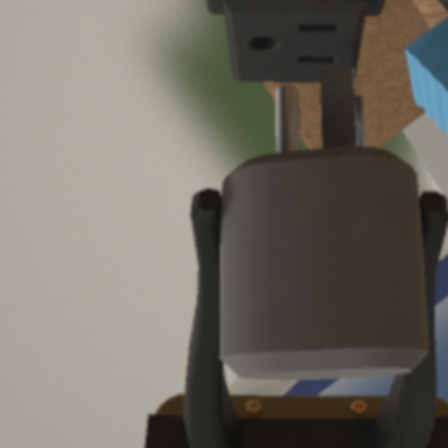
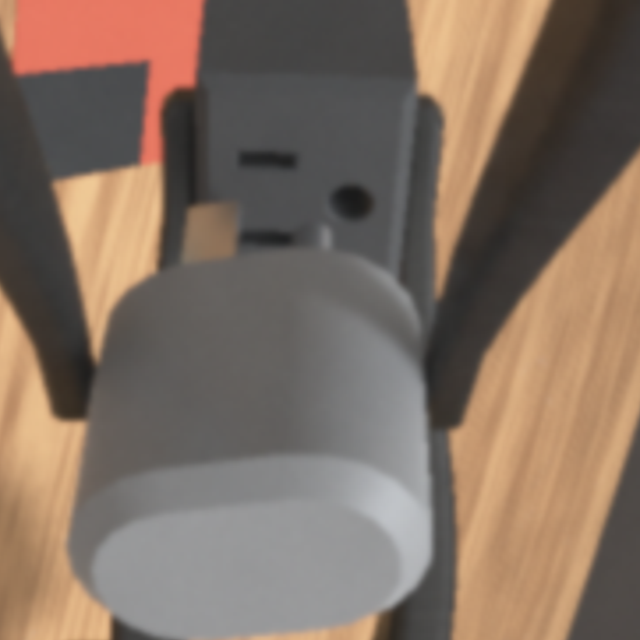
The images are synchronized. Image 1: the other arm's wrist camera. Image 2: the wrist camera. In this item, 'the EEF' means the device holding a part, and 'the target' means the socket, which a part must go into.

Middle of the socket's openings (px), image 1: (292, 45)
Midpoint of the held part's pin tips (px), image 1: (316, 86)
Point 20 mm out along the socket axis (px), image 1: (291, 135)
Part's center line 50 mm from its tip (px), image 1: (323, 342)
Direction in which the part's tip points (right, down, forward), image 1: [-0.02, -0.92, 0.39]
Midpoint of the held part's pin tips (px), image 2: (266, 241)
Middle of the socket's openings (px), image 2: (304, 202)
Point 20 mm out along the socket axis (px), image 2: (305, 297)
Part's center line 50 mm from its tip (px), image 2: (248, 532)
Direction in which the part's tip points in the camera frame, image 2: [0.03, -0.78, 0.63]
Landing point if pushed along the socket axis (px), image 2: (267, 200)
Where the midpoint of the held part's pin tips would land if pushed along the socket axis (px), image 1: (316, 45)
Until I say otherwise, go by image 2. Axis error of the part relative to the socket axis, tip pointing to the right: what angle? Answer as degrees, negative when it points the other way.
1
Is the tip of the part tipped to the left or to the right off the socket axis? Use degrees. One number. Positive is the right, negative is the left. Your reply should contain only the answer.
1
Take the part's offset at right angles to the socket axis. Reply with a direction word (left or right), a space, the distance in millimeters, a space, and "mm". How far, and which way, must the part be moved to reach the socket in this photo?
right 4.8 mm
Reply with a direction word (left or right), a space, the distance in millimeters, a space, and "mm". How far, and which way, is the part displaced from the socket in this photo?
left 4.8 mm
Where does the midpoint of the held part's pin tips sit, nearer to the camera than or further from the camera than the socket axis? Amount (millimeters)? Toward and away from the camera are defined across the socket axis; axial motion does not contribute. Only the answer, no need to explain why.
Nearer, 0.3 mm
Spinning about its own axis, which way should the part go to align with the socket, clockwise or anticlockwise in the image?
It should go clockwise.
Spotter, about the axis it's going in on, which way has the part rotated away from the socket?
Counterclockwise
